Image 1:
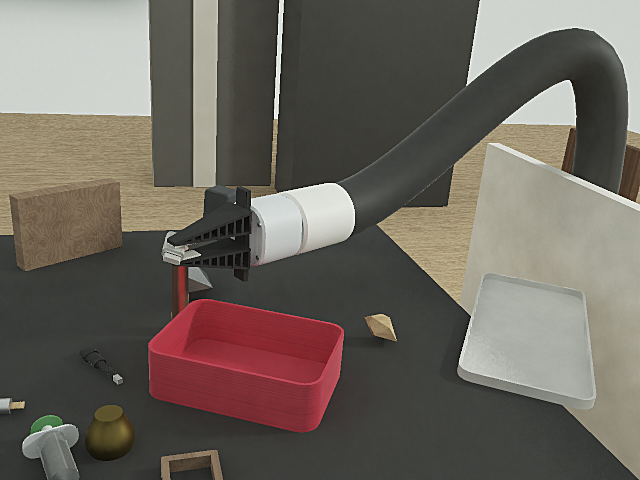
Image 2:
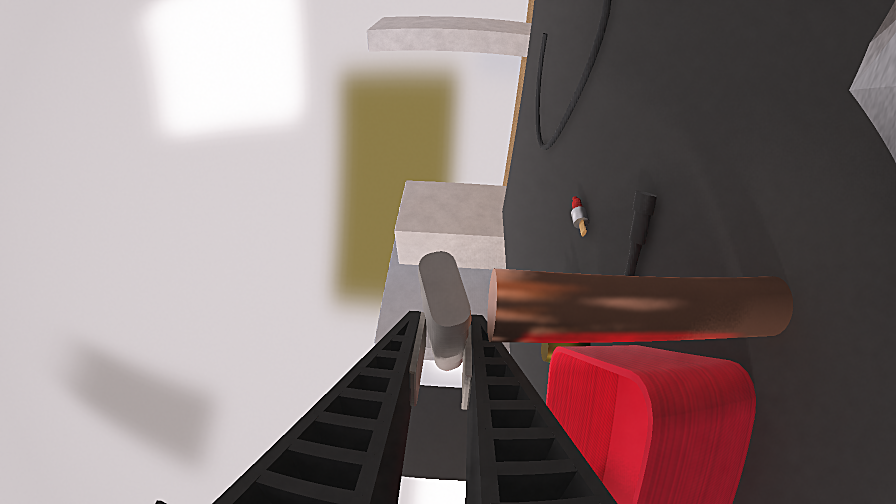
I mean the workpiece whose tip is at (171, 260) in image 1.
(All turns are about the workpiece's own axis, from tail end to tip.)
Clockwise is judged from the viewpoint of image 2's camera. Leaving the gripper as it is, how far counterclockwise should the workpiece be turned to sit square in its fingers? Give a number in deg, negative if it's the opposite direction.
-19

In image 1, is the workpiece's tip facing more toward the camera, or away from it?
Toward

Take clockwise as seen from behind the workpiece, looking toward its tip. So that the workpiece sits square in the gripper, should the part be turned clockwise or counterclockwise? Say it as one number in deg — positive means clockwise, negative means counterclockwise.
19

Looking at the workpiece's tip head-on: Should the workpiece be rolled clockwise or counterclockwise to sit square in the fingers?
Counterclockwise
